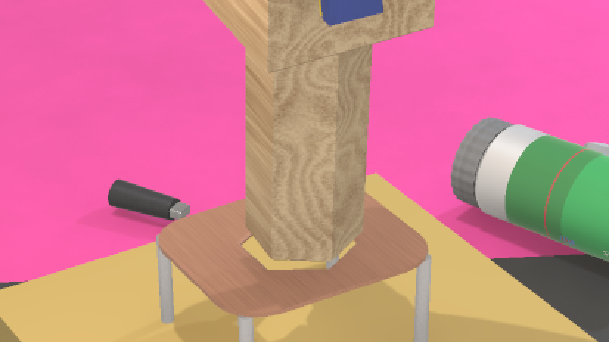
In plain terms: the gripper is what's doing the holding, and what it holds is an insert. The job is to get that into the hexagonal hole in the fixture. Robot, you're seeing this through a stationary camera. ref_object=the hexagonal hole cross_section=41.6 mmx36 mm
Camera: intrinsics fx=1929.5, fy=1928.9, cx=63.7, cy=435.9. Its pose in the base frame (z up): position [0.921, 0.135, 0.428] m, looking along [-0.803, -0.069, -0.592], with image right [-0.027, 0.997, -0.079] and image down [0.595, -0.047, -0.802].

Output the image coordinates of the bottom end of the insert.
(304, 231)

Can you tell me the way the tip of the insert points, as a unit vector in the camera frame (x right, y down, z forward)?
[0.07, 0.73, 0.68]

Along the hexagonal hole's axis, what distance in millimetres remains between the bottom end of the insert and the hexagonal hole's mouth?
13.2 mm

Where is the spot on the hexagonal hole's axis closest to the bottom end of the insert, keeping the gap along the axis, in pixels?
(298, 208)

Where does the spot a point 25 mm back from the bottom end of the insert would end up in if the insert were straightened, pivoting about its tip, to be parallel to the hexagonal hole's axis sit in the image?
(303, 167)

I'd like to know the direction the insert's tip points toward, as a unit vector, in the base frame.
[-0.12, -0.02, -0.99]

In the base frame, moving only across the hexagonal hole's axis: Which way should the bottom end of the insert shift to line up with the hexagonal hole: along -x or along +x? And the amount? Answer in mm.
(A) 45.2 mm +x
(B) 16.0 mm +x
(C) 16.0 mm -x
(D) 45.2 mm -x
C

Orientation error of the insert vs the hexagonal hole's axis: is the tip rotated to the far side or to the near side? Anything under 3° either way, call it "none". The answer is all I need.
far side

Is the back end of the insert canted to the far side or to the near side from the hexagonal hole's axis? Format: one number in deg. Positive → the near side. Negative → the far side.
7

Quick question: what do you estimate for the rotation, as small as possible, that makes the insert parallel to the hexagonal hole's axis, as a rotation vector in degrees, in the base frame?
[1, -7, 0]

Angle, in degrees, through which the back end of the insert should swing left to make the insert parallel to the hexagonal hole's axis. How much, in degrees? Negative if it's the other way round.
1

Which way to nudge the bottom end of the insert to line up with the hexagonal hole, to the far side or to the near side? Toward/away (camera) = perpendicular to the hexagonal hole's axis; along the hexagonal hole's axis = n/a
far side

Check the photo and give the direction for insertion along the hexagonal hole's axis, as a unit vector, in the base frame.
[0.00, 0.00, -1.00]

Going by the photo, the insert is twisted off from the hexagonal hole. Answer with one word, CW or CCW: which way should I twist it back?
CCW
